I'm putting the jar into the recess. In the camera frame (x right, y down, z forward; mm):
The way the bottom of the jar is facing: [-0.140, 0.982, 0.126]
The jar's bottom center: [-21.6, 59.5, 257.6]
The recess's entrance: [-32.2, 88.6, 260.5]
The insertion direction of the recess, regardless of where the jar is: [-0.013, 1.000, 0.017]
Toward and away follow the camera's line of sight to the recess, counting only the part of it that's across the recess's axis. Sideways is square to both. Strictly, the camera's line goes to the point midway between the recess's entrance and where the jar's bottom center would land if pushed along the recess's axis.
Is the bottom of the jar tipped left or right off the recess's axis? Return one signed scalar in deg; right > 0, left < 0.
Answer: -7
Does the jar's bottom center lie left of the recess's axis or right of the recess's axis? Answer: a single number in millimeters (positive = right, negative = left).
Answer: +10
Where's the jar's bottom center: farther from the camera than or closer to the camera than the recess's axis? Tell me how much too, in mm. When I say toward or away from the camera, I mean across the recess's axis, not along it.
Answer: 3 mm closer
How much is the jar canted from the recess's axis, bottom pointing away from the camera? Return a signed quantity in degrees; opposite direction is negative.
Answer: +7
